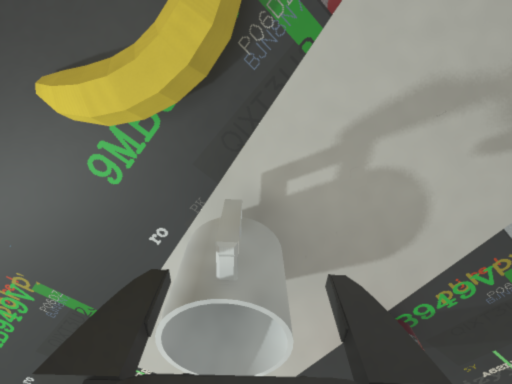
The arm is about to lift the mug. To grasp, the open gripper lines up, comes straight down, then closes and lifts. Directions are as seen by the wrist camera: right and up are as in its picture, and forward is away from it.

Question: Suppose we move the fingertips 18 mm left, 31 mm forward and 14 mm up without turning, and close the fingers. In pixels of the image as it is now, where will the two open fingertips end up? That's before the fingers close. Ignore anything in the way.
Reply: (159, 237) and (285, 242)

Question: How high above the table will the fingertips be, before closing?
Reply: 45 mm

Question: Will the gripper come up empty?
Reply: No.

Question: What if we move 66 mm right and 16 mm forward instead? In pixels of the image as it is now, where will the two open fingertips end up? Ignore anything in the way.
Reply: (295, 266) and (432, 270)

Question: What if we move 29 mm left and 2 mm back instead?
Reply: (112, 276) and (271, 281)

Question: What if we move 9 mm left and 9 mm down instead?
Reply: (153, 292) and (309, 297)

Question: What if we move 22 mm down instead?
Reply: (170, 317) and (326, 322)
